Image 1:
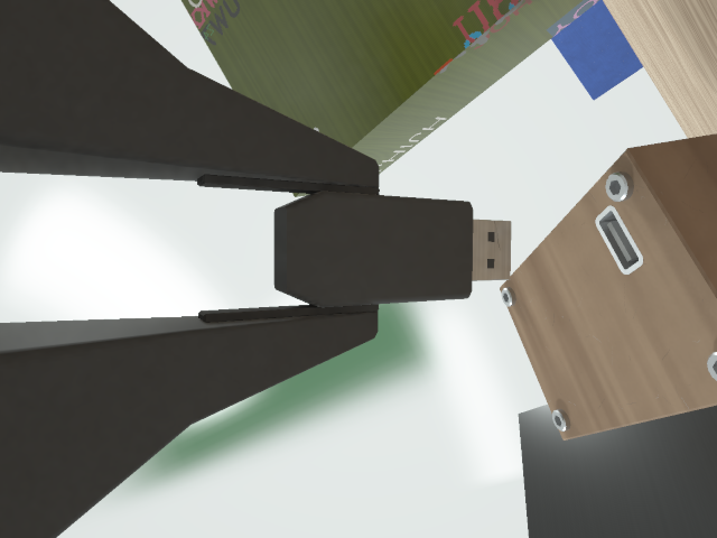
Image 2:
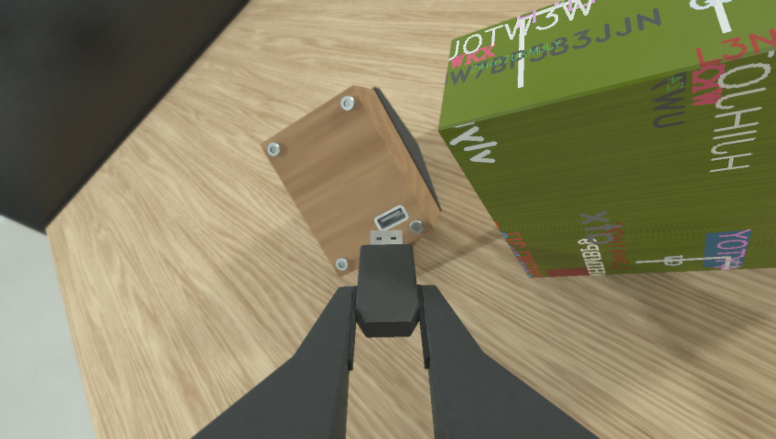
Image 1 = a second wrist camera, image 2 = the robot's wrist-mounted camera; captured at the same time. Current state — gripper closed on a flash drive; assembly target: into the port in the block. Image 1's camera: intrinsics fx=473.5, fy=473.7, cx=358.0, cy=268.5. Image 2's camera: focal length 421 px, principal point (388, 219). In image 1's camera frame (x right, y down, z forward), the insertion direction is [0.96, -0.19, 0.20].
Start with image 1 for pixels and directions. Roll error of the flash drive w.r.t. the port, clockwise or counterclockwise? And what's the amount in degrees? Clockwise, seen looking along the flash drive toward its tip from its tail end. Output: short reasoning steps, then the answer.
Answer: Across its tip, its midline runs from (503, 279) to (504, 221)
Matched to the port, that would run from (514, 276) to (493, 225)
So it's rolled about 30° clockwise
So: Clockwise, 30°

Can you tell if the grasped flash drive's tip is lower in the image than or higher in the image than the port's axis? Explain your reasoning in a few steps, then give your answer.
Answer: Tip at (503, 250), port at (618, 240)
Gap along the axis ≈ 27.1 mm
Pushed straight in, it lands at (614, 227)
Its miss has a component of 12.6 px toward the top of the picture
Scale that way ≈ 4.58 px/mm
Offset = 12.6 / 4.58 = 2.8 mm
So: Higher

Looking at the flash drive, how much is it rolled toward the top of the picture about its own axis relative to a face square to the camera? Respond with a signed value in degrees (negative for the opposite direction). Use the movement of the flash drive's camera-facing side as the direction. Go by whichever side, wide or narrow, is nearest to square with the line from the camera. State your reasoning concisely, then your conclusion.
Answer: Across its tip, its midline runs from (503, 279) to (504, 221)
Square to the camera, that would run from (503, 279) to (504, 221)
So it's rolled about 0°
So: 0

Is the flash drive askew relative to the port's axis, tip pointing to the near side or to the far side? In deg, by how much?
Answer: Far side, 18°
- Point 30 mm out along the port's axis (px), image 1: (494, 265)
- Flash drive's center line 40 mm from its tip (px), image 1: (328, 249)
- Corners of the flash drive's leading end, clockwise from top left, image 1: (495, 221), (512, 220), (511, 279), (495, 278)
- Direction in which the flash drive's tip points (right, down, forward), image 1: [0.88, -0.02, 0.48]
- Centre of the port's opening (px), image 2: (391, 218)
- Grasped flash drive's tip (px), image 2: (386, 235)
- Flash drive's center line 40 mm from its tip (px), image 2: (387, 308)
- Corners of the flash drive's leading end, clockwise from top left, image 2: (370, 230), (402, 229), (402, 239), (370, 240)
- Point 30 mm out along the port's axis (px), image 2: (377, 238)
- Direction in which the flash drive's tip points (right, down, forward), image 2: [-0.01, -0.52, 0.86]
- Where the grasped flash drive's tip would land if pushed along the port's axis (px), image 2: (397, 217)

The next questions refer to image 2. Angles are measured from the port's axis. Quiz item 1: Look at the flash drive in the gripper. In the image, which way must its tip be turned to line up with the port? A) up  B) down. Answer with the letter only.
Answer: B
